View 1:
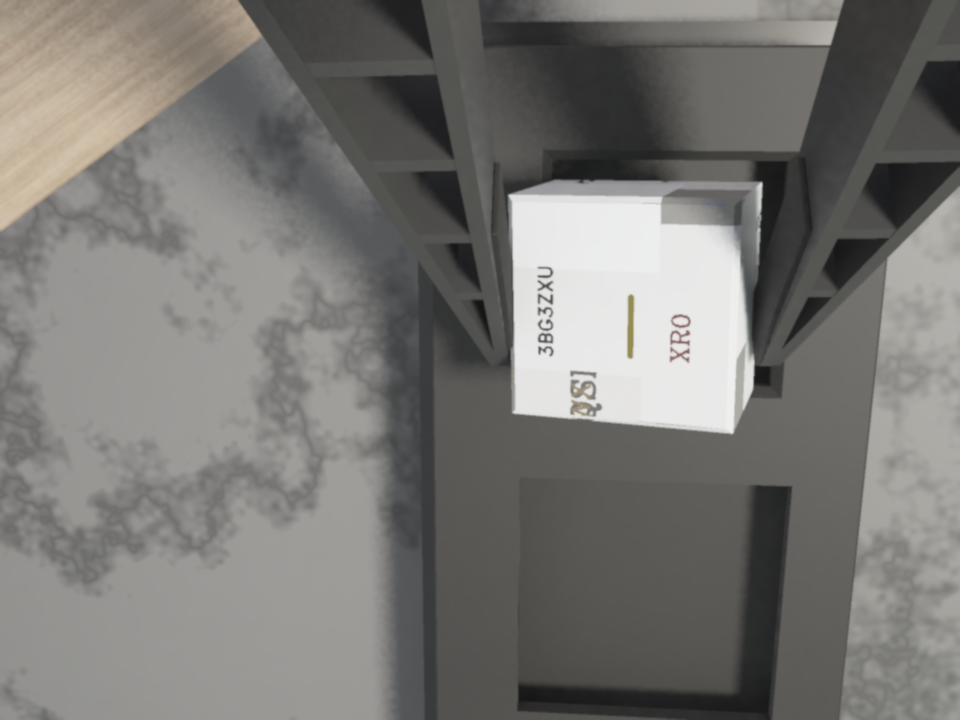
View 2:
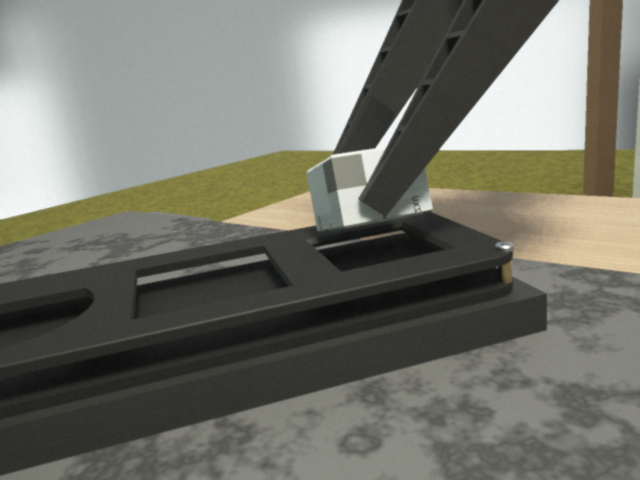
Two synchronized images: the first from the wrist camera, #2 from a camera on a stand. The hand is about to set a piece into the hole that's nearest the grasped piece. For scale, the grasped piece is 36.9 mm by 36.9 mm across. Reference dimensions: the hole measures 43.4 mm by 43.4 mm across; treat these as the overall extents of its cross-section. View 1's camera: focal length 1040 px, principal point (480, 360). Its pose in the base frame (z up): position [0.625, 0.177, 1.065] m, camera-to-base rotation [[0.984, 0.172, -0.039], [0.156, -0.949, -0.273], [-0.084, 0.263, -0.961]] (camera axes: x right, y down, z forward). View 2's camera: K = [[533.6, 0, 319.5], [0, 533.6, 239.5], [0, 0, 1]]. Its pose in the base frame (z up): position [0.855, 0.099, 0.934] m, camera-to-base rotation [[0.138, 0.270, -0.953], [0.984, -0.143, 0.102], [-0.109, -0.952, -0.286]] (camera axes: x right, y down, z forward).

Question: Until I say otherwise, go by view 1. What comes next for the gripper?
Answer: Tilt the piece's rear end 16.1° to the right, pivoting on its leading end. Move the piece 2.6 mm to the right. Then push it straight in.
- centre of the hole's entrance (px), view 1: (664, 276)
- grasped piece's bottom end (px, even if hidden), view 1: (653, 282)
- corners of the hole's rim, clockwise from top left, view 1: (552, 160), (790, 161), (772, 389), (548, 383)
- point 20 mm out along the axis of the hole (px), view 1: (674, 298)
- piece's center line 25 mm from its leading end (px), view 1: (621, 310)
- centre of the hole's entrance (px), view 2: (375, 243)
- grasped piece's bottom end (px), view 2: (372, 223)
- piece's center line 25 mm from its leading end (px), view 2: (360, 163)
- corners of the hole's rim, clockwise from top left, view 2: (310, 240), (400, 222), (449, 247), (343, 269)
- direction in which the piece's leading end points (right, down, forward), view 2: [0.19, 0.98, 0.02]
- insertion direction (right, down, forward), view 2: [0.11, 0.95, 0.29]
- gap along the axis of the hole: 8.1 mm
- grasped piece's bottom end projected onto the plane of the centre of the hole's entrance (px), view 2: (373, 241)
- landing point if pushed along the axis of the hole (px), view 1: (650, 274)
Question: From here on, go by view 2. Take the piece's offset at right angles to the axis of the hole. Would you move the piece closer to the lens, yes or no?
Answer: Yes
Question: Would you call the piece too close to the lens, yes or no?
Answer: No
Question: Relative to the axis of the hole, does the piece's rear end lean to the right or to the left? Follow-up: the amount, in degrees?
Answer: left, 5.8°
